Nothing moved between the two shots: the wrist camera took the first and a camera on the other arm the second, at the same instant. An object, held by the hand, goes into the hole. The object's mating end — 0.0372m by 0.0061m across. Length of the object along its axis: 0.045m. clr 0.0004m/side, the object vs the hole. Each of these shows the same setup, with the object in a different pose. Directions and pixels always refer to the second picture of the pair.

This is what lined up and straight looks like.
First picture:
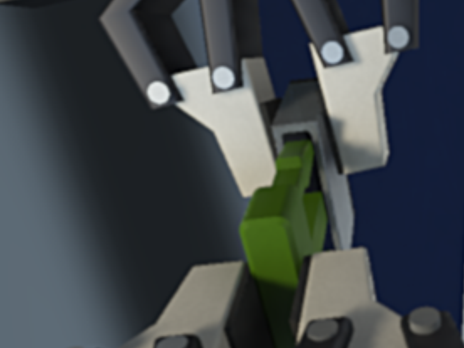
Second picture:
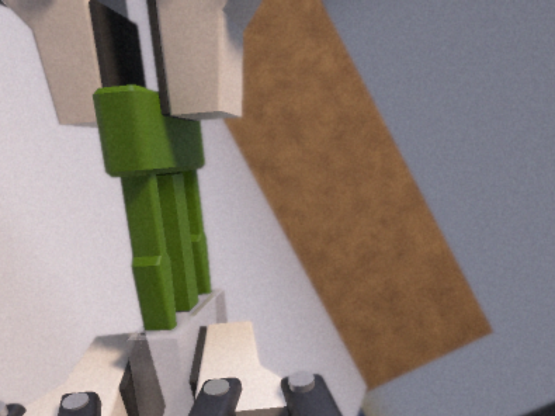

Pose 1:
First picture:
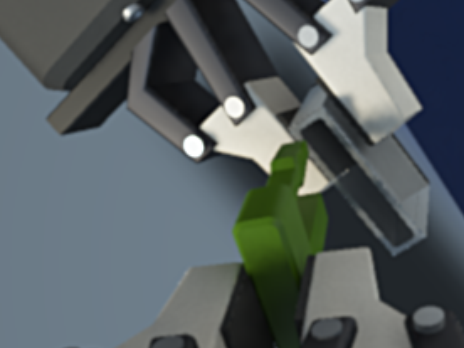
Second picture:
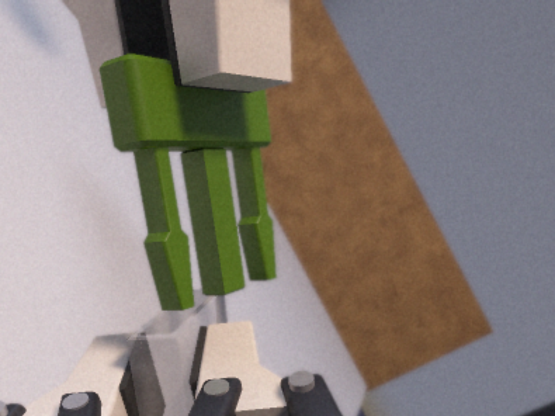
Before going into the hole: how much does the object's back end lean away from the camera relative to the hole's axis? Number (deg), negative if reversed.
4
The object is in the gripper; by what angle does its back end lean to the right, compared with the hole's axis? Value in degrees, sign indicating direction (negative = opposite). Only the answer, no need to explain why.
-2
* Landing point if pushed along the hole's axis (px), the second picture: (226,311)

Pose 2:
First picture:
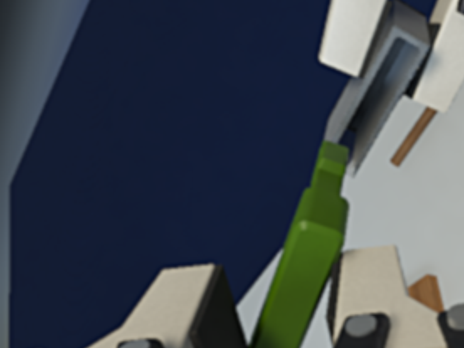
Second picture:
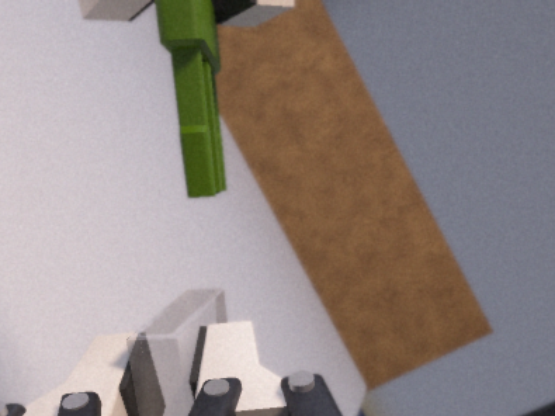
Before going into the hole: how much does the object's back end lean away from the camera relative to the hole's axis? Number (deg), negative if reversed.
1
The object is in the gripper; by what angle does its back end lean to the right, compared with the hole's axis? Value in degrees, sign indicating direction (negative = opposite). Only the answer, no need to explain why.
0
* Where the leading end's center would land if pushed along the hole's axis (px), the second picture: (220,287)

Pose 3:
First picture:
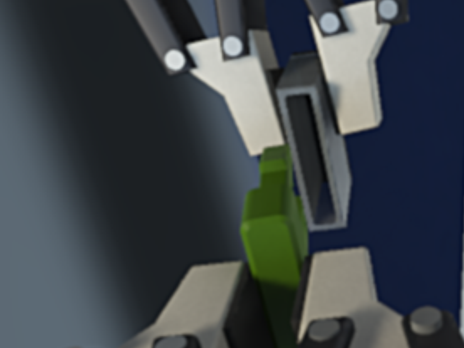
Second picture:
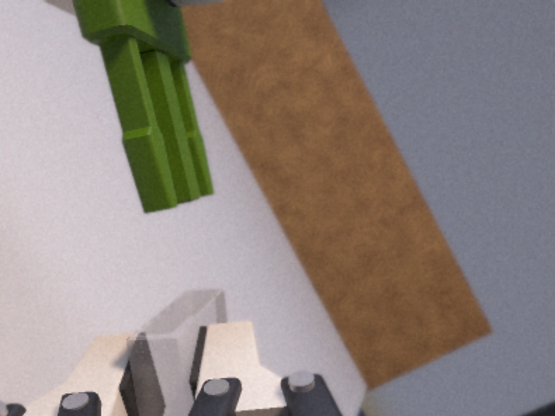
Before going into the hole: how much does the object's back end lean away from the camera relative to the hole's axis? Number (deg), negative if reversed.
2
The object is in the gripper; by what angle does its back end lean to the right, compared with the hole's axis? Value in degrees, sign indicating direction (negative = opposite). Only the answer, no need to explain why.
-7
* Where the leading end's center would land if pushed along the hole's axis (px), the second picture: (197,306)

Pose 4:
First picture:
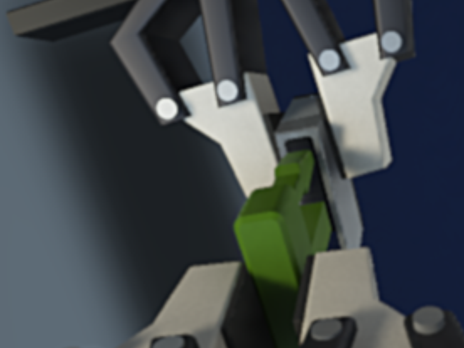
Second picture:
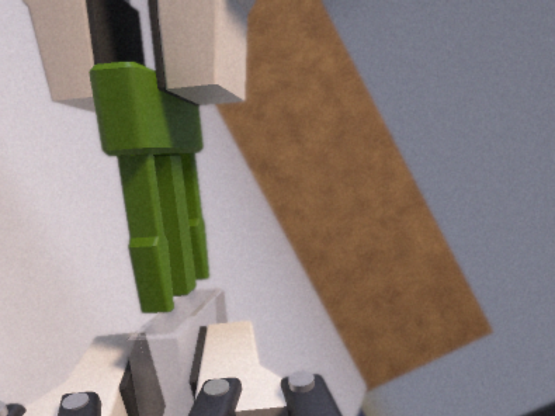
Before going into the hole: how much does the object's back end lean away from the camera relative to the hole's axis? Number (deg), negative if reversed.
0
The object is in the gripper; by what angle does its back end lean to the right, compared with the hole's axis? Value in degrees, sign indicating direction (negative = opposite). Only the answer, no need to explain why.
0
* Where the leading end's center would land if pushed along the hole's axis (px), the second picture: (181,309)

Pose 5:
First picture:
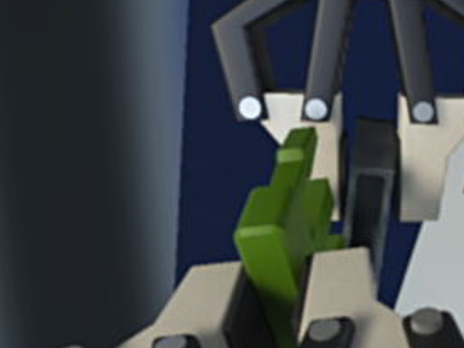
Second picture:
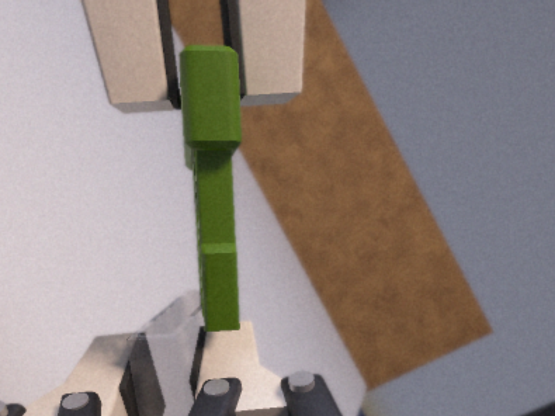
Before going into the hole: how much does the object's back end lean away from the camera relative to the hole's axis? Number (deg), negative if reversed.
6
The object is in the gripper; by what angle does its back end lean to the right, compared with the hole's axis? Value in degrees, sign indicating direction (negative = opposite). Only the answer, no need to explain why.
4
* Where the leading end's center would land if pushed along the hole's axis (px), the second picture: (218,325)
